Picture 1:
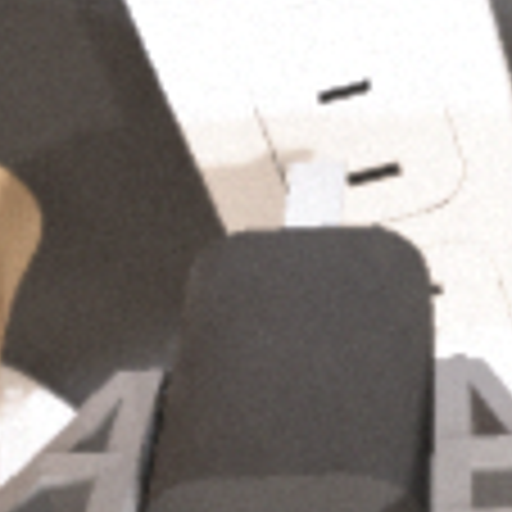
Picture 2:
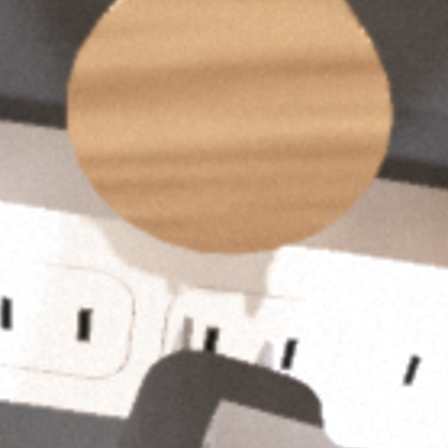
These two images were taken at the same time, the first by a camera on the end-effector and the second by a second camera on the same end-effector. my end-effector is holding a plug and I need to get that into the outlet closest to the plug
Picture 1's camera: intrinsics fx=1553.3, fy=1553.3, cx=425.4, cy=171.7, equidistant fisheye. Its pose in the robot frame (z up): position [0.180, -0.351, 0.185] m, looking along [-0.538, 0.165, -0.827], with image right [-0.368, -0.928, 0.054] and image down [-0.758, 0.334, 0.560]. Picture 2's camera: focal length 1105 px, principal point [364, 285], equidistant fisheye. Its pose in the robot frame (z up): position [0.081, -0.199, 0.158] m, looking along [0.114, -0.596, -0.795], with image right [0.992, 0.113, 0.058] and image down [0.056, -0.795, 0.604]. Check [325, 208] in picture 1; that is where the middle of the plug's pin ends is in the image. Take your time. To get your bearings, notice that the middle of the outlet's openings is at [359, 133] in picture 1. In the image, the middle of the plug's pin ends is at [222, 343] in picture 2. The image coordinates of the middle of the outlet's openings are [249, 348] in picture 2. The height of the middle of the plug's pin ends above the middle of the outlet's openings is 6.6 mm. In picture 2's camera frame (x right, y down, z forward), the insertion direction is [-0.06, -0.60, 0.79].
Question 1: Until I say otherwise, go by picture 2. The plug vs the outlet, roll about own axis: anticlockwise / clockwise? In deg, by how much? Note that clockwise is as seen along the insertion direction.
Clockwise, 11°
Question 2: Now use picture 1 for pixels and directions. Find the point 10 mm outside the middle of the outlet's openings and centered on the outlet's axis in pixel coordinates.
[361, 179]
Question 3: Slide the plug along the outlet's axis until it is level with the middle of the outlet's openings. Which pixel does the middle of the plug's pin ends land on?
[325, 177]
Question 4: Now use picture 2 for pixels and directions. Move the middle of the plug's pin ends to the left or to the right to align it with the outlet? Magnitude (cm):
Right, 0.43 cm
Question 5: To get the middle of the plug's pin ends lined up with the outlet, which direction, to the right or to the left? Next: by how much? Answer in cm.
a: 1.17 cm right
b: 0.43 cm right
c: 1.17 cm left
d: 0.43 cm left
b
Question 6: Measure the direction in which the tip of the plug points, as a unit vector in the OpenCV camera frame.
[-0.08, -0.56, 0.83]
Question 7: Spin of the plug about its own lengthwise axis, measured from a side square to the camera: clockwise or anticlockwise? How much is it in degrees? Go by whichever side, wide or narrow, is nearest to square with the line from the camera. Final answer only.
Clockwise, 17°
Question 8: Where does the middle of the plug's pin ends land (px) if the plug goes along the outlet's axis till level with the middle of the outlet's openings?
[224, 315]
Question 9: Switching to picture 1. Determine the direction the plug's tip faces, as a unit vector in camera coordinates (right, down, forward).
[0.00, -0.57, 0.82]
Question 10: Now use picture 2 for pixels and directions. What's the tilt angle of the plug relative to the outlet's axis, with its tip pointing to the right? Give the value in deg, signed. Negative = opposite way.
-1
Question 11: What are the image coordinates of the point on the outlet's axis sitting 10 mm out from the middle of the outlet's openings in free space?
[248, 391]
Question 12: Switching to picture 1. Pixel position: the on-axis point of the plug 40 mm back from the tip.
[304, 438]
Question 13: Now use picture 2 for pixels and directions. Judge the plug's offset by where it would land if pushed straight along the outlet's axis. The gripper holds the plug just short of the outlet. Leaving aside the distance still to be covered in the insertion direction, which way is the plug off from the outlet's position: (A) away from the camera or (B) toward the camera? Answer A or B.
B
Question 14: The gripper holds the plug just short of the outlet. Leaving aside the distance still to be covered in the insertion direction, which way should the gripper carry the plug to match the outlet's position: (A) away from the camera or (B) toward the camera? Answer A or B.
A
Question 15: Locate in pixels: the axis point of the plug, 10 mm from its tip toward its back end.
[220, 385]
